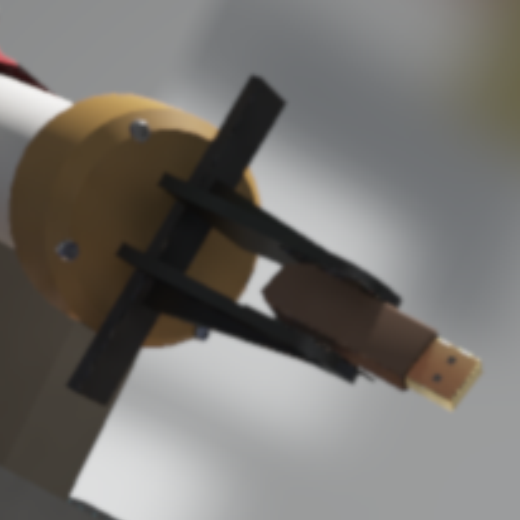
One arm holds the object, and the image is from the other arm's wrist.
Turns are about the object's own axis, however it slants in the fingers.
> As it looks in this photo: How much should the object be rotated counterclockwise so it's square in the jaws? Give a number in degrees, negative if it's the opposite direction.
19
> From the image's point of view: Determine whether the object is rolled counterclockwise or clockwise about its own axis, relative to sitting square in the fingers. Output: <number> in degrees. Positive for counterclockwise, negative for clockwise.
-19
